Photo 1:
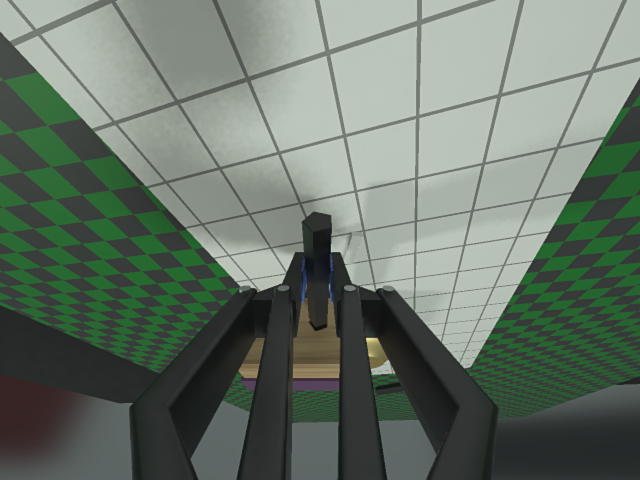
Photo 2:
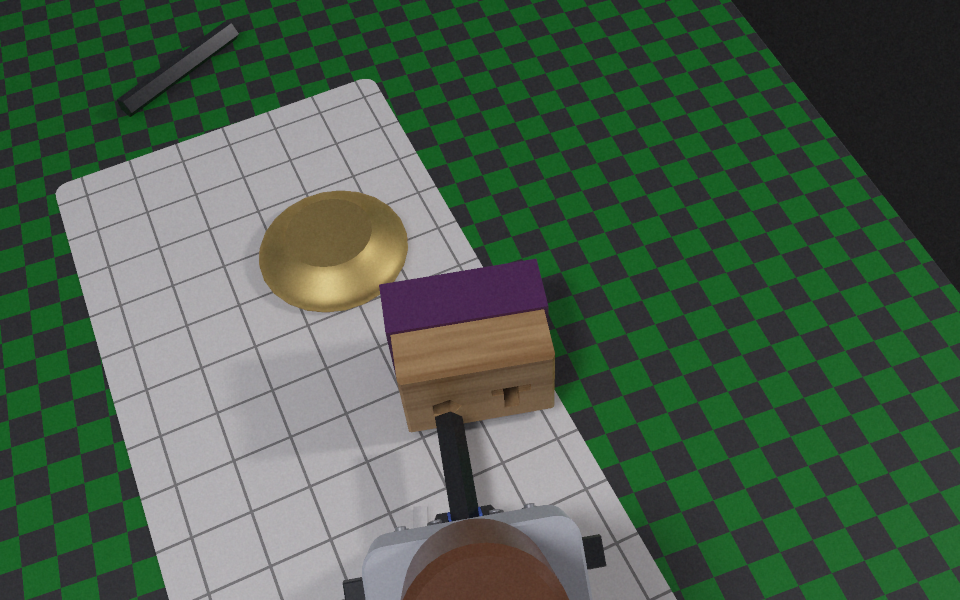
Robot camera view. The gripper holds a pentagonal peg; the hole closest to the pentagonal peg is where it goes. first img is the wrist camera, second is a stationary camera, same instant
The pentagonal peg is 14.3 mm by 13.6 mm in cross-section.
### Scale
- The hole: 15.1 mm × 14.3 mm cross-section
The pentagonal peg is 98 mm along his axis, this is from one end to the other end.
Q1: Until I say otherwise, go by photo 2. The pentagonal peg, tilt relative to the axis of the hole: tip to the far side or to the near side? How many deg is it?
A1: 0.3° to the near side

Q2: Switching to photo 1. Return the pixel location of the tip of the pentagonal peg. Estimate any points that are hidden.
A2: (318, 317)

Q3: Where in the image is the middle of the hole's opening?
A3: (318, 321)

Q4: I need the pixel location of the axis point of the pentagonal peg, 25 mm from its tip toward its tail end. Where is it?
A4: (318, 301)

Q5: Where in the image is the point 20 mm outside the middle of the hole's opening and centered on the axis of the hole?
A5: (318, 308)

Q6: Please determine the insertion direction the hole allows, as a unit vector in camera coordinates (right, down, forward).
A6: [0.00, 0.67, 0.74]

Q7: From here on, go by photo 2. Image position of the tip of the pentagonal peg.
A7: (447, 418)

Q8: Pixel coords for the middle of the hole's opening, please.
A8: (446, 408)

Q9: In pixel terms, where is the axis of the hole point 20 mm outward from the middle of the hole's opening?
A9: (451, 443)

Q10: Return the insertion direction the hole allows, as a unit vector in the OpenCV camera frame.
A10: [-0.16, -0.81, 0.57]

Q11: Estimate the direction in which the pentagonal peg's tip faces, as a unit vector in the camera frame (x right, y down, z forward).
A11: [-0.17, -0.81, 0.56]

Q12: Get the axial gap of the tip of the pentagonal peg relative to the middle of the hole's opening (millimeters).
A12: 5.7

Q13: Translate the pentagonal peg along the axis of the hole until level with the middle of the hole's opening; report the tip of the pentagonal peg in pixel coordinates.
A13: (445, 408)

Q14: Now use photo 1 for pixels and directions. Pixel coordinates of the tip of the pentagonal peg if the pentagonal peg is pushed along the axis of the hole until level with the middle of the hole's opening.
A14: (318, 321)

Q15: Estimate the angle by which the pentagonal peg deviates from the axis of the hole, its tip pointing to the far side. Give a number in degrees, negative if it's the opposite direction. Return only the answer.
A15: -0.3
